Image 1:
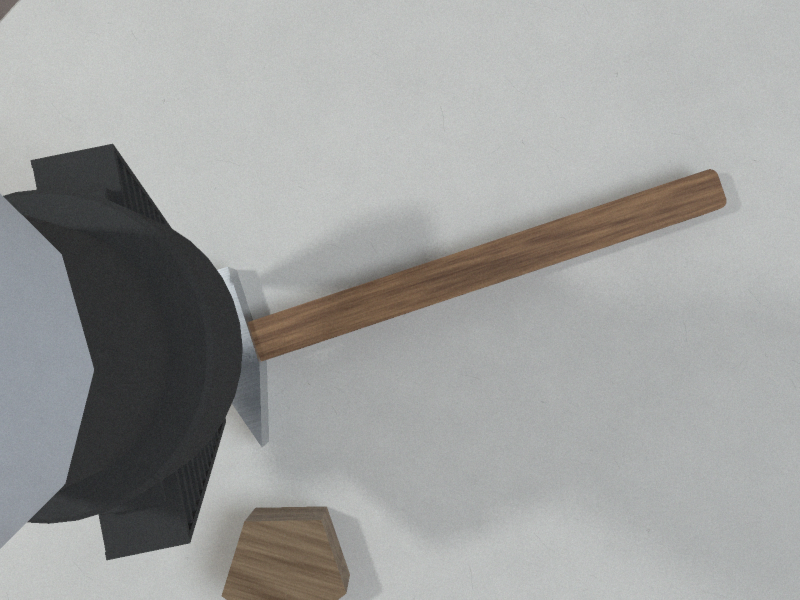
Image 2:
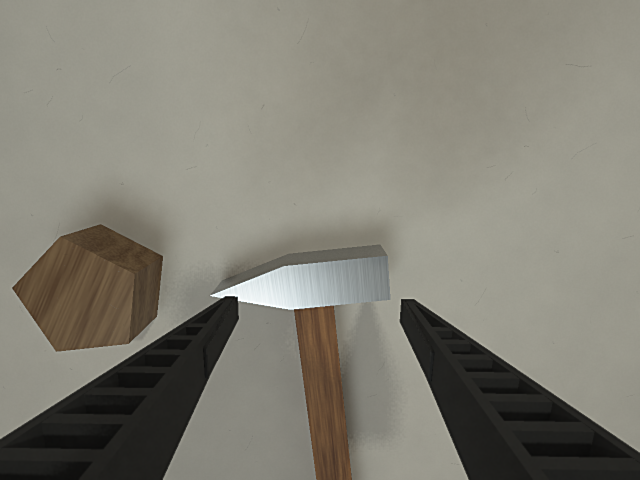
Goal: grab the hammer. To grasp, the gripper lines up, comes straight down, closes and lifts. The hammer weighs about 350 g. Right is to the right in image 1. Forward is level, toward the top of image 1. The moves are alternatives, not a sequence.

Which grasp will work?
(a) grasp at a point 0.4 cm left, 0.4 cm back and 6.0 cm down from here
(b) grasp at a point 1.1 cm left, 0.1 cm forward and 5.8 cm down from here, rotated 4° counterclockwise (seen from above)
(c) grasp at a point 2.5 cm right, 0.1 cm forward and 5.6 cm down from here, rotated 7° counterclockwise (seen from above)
(c)

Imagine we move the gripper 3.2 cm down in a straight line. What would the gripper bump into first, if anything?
Nothing

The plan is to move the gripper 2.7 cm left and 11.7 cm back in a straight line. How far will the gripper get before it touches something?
All the way

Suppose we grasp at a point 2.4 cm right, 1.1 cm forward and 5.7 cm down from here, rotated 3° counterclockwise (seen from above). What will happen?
It's held firmly, and lifts cleanly.

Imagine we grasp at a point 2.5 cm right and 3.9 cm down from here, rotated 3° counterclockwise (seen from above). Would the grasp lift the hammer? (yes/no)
no

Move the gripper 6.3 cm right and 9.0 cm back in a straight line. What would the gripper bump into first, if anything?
Nothing

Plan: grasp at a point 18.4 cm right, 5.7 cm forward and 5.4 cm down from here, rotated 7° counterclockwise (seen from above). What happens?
It swings in the fingers, since they grip too far from its center of mass.

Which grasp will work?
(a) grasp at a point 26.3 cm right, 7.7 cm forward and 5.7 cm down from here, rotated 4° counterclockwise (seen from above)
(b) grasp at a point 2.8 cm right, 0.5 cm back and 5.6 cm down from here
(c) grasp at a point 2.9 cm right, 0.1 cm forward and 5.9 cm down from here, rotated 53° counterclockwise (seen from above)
(b)
